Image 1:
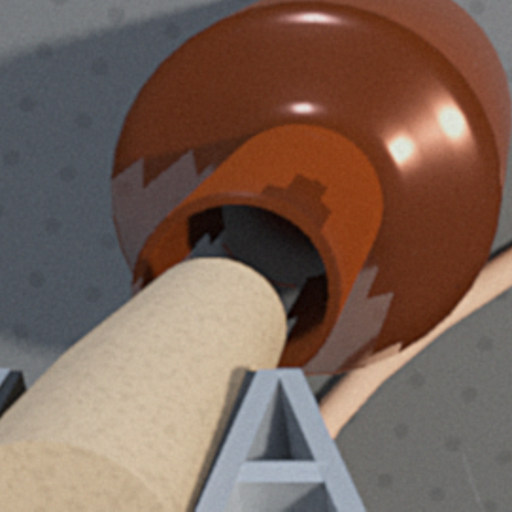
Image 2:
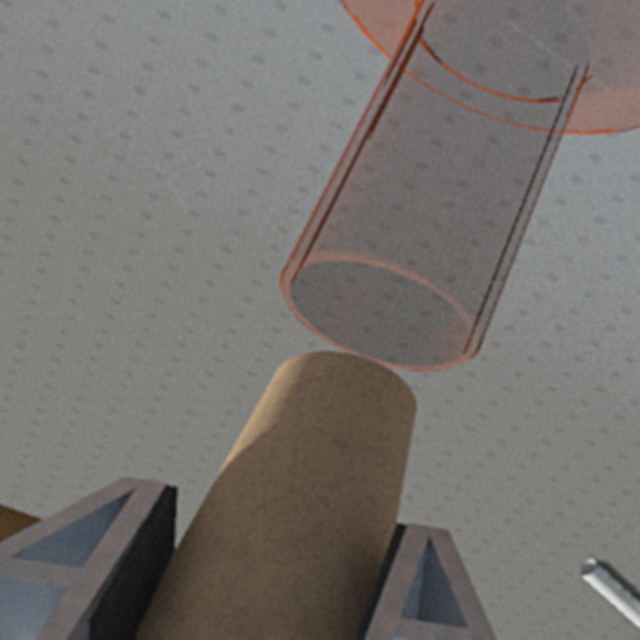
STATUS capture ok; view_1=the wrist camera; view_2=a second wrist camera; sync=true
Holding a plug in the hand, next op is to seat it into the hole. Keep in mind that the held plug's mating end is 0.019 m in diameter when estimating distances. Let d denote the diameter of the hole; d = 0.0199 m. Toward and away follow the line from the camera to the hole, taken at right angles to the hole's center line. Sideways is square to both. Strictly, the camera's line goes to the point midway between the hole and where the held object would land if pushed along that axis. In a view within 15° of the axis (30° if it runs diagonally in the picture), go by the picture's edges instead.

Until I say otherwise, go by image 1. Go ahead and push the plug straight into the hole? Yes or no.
No. Swing the plug's tail end 5.3° right and 7.8° toward the top of the picture, pivoting on its tip. Then push it straight in.
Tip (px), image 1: (214, 324)
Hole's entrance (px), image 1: (236, 292)
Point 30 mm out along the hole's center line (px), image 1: (168, 386)
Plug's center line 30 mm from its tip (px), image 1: (105, 479)
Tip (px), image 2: (346, 395)
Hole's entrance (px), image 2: (380, 316)
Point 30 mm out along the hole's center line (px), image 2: (264, 574)
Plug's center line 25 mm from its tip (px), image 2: (266, 615)
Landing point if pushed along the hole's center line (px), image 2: (382, 314)
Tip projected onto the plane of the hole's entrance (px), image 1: (234, 296)
